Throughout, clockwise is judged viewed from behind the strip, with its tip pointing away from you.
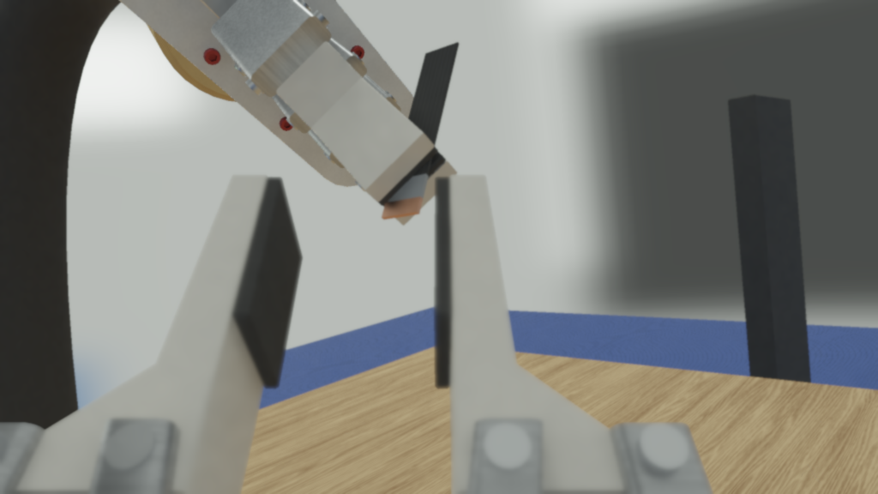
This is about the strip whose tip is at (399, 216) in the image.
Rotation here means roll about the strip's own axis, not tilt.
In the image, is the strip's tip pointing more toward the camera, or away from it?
toward
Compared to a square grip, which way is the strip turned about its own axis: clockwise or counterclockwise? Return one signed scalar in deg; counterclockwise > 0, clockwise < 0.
-4
